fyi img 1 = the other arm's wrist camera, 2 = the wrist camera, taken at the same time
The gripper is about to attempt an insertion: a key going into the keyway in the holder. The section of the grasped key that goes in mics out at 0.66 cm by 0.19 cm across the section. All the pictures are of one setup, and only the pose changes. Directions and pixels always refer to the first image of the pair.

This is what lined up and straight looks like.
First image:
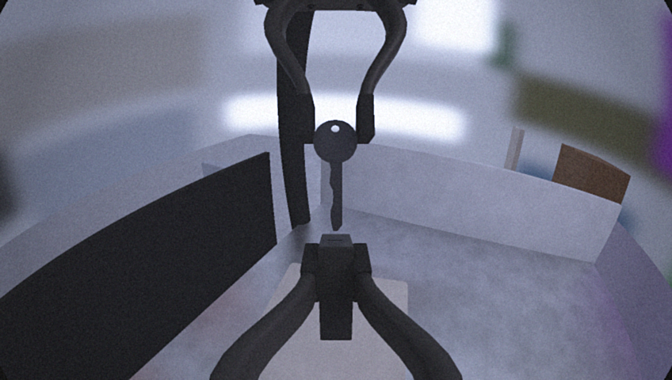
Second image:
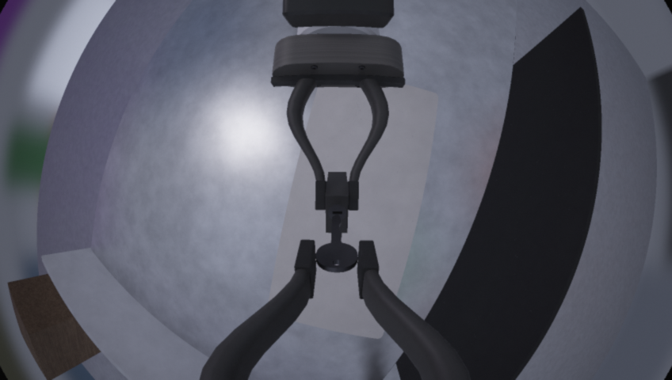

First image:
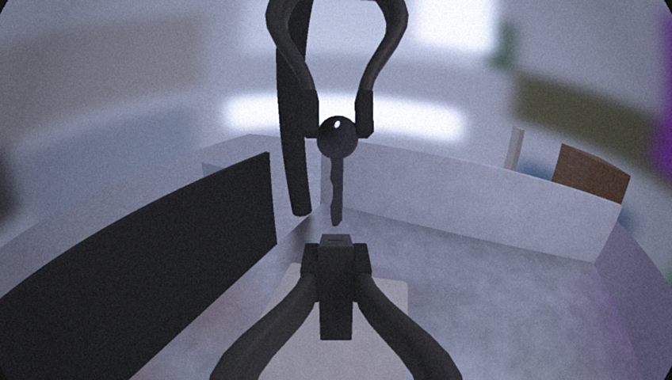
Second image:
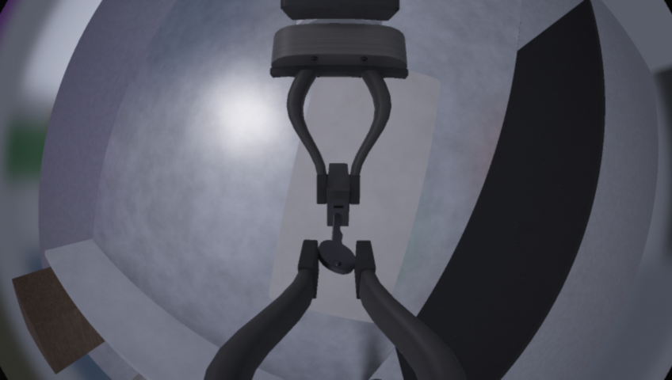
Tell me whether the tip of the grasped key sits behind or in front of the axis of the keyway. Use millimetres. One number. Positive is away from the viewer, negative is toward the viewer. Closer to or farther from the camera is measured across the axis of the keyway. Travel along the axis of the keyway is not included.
1.9
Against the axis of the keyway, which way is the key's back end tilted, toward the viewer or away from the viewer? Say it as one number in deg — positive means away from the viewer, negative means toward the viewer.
-3
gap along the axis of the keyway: 6.8 mm

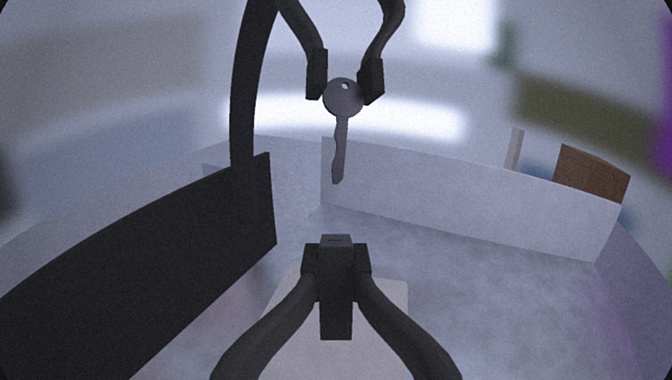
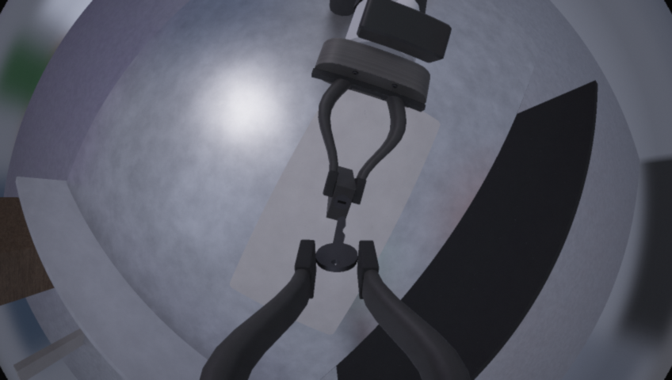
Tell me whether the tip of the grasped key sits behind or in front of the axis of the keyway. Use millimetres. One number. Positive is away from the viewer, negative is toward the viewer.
-1.5
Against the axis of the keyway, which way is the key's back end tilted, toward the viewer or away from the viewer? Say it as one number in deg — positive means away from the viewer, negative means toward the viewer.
0
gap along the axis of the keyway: 27.1 mm

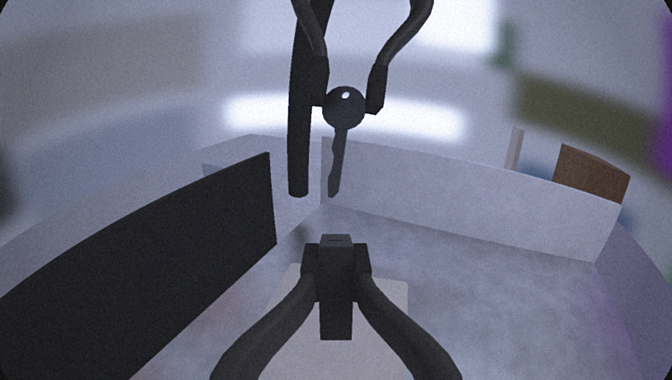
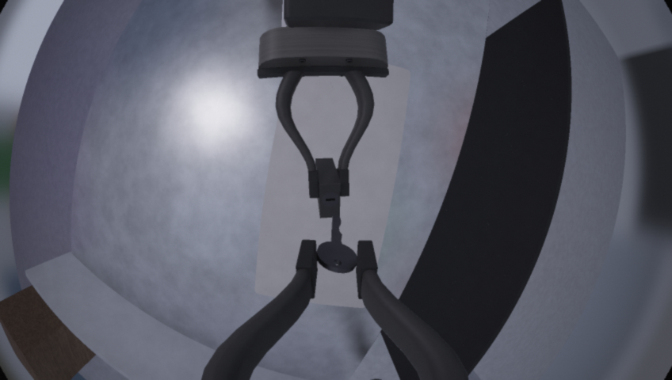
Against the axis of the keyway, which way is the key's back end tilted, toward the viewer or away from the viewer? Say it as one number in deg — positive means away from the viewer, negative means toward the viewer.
-7
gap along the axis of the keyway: 20.9 mm

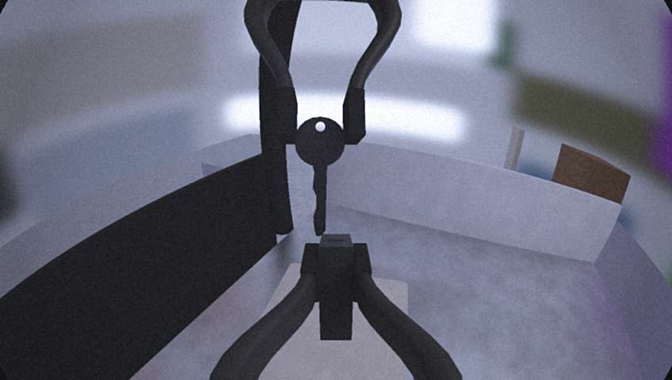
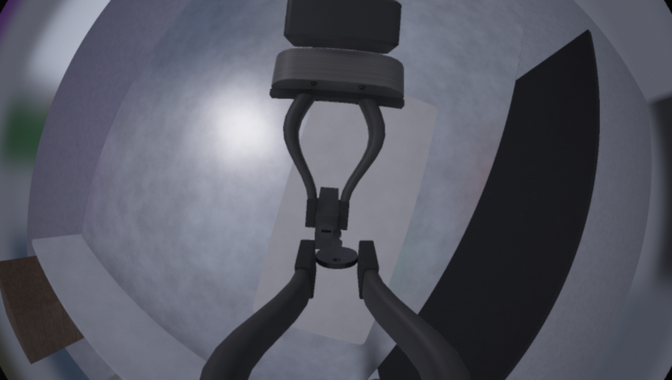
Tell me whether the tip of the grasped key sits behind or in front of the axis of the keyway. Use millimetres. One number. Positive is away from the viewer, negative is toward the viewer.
-3.4
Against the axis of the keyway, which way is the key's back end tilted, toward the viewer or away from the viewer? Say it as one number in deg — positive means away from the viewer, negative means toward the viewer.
-14
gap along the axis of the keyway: 3.1 mm
